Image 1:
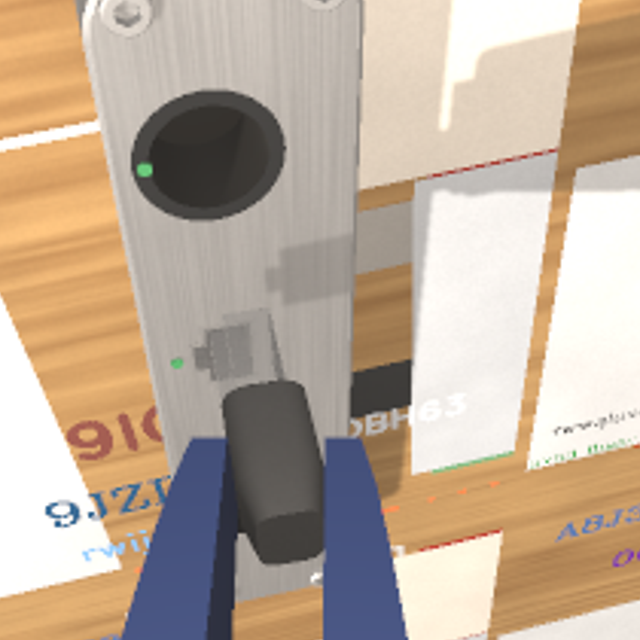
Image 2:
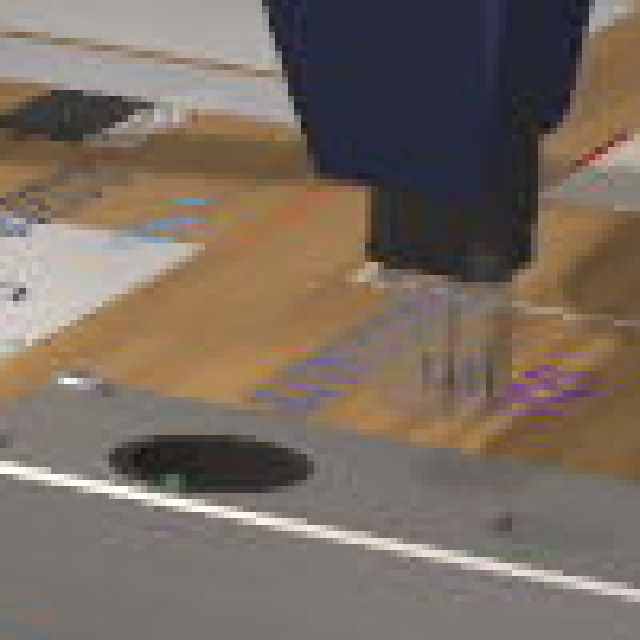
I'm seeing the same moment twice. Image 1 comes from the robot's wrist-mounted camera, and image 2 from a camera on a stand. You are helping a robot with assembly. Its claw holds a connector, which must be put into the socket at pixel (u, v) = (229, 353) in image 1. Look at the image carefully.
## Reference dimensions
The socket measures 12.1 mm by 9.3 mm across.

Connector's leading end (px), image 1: (248, 337)
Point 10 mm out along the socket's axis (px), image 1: (241, 399)
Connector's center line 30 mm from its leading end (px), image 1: (283, 505)
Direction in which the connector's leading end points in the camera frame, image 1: [-0.20, -0.80, 0.56]
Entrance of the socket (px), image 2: (555, 531)
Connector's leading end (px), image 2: (442, 405)
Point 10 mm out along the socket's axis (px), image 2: (563, 435)
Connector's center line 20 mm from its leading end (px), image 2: (452, 212)
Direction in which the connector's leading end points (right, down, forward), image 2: [-0.08, 0.93, 0.37]
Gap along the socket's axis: 10 mm
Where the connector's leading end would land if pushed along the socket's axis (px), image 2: (436, 502)
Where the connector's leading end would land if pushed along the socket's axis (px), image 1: (235, 289)

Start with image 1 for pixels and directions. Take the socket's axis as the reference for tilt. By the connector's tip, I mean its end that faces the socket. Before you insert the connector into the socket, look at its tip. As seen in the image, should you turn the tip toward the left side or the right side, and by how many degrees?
The left side, 2 degrees

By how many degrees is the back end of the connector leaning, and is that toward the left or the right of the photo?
2°, toward the left.

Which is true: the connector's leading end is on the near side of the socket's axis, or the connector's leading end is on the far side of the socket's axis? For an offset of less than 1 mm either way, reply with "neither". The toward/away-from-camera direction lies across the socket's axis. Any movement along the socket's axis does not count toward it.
Near side

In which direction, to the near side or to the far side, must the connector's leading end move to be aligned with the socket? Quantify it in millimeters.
Far side, 13 mm

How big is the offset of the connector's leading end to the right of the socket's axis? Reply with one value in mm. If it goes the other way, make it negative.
3

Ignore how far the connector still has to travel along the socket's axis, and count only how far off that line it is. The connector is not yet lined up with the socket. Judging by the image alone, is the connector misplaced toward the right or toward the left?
Toward the right

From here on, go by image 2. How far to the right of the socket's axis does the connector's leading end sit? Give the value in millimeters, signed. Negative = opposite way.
-12

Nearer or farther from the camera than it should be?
farther

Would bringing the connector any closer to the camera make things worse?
No
